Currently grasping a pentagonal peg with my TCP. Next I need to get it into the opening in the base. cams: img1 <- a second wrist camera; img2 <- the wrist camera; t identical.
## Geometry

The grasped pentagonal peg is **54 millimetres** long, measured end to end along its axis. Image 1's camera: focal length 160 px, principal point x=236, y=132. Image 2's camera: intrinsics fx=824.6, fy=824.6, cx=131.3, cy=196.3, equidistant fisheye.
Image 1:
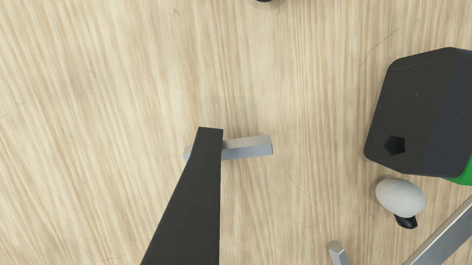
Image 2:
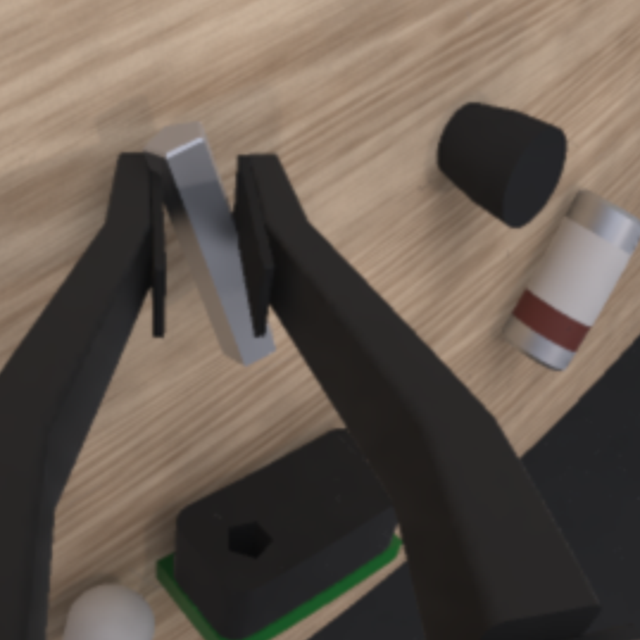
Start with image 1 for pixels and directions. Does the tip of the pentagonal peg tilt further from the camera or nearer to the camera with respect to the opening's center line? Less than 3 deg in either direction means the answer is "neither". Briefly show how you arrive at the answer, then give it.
If it were straight, the pentagonal peg would be seen about 73° from end-on
It's seen about 86° from end-on
Its back end leans 86 - 73 = 13° further from the camera, so its tip points nearer to the camera
Answer: nearer
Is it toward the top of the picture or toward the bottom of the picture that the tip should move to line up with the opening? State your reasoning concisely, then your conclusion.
Tip at x=271, y=144, opening at x=394, y=145
Gap along the axis ≈ 78.3 mm
Pushed straight in, it lands at x=391, y=157
Its miss has a component of 12.5 px toward the bottom of the picture
Scale that way ≈ 1.58 px/mm
Offset = 12.5 / 1.58 = 7.9 mm
Answer: up
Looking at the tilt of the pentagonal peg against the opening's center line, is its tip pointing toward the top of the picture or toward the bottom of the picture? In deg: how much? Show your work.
Tip at x=271, y=144
50 mm back along its center line: x=192, y=154
If it were straight, that would be at x=186, y=135
The difference has a component of 20.2 px toward the bottom of the picture
At about 1.64 px/mm, that's 20.2 / 1.64 = 12.3 mm
Its back end leans asin(12.3 / 50) = 14° that way, so its tip points toward the top of the picture
Answer: up, 14 deg
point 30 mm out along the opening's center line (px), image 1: x=349, y=140
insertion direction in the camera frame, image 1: [0.99, 0.11, 0.08]
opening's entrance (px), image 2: x=248, y=539
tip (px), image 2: x=251, y=347
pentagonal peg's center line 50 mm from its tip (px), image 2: x=181, y=155
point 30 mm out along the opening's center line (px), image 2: x=258, y=473
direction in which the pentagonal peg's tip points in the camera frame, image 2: [0.34, 0.81, 0.49]
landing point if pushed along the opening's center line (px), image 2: x=227, y=553
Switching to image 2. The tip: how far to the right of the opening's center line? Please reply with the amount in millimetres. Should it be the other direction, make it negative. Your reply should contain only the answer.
-5.4
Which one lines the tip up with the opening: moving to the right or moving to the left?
right
